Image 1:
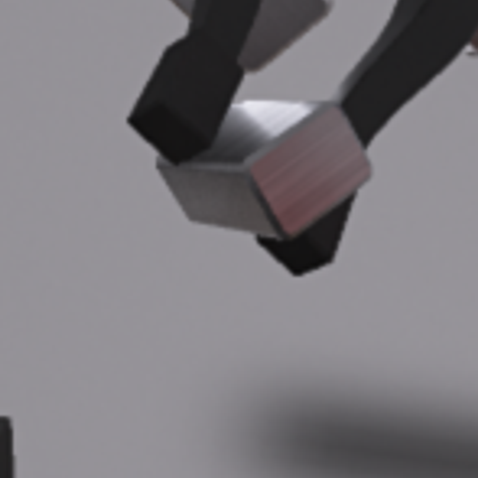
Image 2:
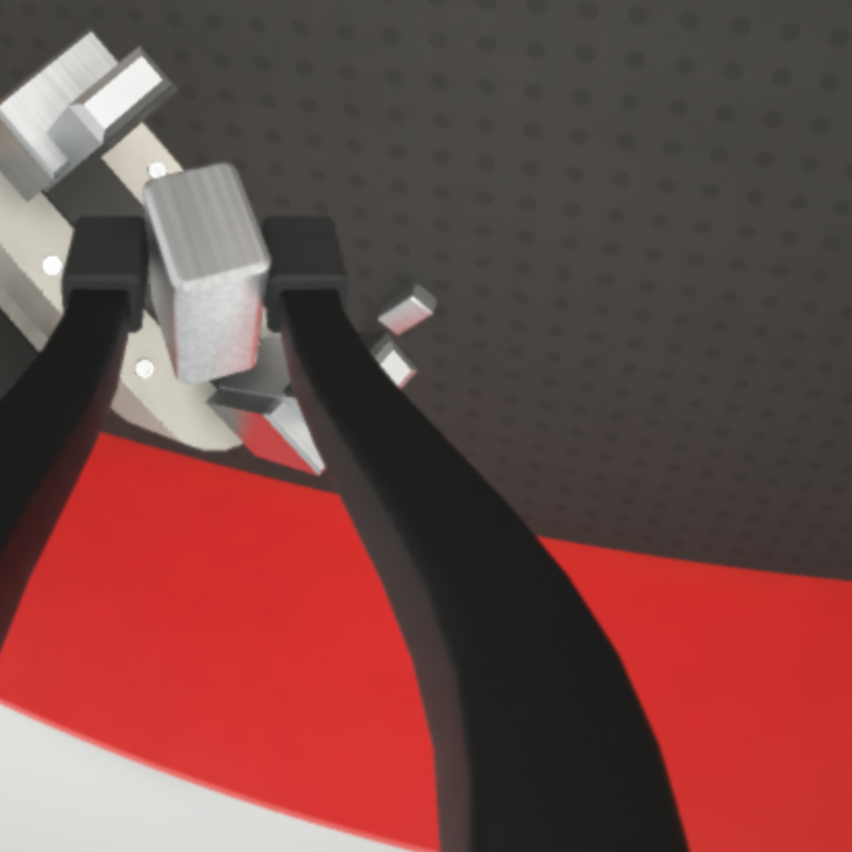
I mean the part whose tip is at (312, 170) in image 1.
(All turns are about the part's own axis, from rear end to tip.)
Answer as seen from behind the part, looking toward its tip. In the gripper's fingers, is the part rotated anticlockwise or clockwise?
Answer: Anticlockwise
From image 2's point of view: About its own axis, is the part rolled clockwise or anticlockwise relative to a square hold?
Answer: Anticlockwise
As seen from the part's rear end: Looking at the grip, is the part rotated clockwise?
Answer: No
